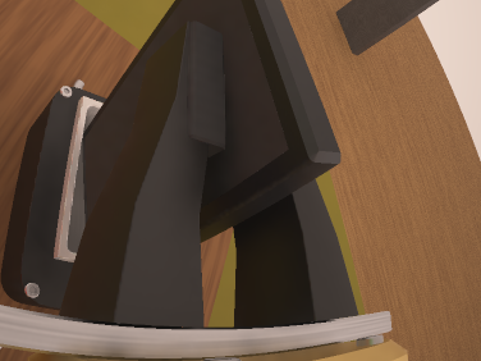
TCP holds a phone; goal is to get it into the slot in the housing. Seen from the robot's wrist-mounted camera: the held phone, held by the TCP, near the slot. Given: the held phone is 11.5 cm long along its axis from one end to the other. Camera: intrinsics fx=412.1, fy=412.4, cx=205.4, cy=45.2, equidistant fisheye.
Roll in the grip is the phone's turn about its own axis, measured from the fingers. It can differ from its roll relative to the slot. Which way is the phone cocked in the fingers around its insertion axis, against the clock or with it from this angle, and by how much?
Against the clock, 7.4°
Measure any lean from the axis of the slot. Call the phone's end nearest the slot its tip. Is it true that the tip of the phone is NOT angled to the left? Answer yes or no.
yes
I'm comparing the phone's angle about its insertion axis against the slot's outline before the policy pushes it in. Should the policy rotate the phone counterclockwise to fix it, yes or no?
No.
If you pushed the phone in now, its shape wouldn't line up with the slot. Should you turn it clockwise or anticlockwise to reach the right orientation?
Turn it clockwise.
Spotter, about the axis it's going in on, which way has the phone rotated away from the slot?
Counterclockwise
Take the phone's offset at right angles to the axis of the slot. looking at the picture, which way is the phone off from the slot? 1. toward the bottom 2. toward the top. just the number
1
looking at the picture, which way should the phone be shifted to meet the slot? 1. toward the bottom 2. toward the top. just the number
2
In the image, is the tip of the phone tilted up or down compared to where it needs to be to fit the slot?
down
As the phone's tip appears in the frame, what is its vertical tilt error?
Tip tilted down
